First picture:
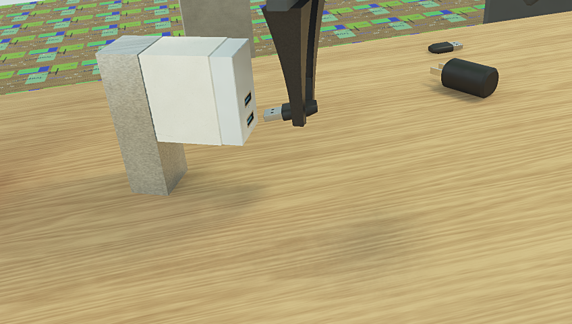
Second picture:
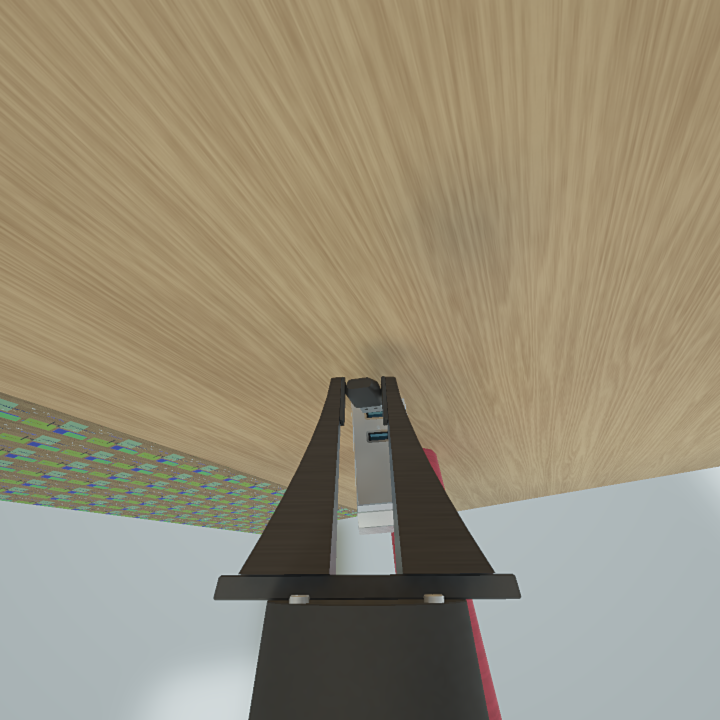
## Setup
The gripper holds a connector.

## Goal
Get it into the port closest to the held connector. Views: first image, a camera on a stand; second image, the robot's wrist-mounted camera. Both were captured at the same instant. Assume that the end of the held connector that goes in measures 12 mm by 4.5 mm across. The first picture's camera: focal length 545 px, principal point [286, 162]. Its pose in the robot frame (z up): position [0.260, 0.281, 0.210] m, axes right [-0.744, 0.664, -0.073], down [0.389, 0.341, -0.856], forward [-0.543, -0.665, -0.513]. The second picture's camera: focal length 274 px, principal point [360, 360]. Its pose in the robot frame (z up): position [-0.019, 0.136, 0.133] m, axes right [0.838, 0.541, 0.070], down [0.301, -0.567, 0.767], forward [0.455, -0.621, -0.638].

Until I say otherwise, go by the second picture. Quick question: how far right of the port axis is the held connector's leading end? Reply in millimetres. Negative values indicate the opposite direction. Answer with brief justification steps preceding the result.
Tip at [372, 408], port at [376, 413]
Gap along the axis ≈ 9.2 mm
Pushed straight in, it lands at [372, 416]
Its miss has a component of 3.9 px left
Scale that way ≈ 1.67 px/mm
Offset = 3.9 / 1.67 = 2.3 mm
Answer: -2.3
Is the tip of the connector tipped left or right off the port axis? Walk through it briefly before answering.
Tip at [372, 408]
30 mm back along its center line: [361, 387]
If it were straight, that would be at [374, 377]
The difference has a component of 12.3 px left
At about 2.07 px/mm, that's 12.3 / 2.07 = 5.9 mm
Its tail end leans asin(5.9 / 30) = 11° that way, so its tip points right
Answer: right
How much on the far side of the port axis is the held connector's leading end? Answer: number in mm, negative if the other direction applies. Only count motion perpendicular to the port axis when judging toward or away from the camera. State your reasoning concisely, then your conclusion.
The second picture: tip at [372, 408], port at [376, 413]
The first picture: tip at [264, 115], port at [250, 118]
Let g be the gap along the axis, d the offset away from the second picture's camera, and s the offset to the right in the second picture
s ≈ -2.3 mm
In the second picture it looks 2.8 mm out along the axis: 0.48 g + 0.88 d + 0.01 s = 2.8
In the first picture it looks 9.2 mm out along the axis: 0.95 g + 0.1 d - 0.3 s = 9.2
Solving: g = 9.1 mm, d = -1.8 mm
Answer: -1.8
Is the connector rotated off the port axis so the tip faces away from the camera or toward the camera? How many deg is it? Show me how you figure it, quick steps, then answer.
Tip at [372, 408]
30 mm back along its center line: [361, 387]
If it were straight, that would be at [374, 377]
The difference has a component of 9.0 px toward the camera
At about 1.7 px/mm, that's 9.0 / 1.7 = 5.3 mm
Its tail end leans asin(5.3 / 30) = 10° that way, so its tip points away from the camera
Answer: away, 10°
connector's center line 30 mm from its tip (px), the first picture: [310, 107]
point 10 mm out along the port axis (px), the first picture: [265, 119]
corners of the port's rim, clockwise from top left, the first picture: [252, 111], [253, 118], [247, 126], [247, 119]
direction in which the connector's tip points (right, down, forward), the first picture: [-0.98, 0.17, 0.13]
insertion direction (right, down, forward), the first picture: [-0.97, -0.07, 0.25]
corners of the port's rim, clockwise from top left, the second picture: [365, 410], [386, 409], [387, 416], [366, 418]
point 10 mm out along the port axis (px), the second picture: [377, 405]
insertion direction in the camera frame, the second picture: [0.02, 0.64, 0.77]
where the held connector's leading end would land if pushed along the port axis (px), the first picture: [251, 115]
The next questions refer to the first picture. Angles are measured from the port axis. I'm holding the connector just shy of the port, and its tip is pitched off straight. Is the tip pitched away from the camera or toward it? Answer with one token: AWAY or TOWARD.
TOWARD
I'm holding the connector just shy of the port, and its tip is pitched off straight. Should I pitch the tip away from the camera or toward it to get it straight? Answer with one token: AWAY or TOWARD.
AWAY
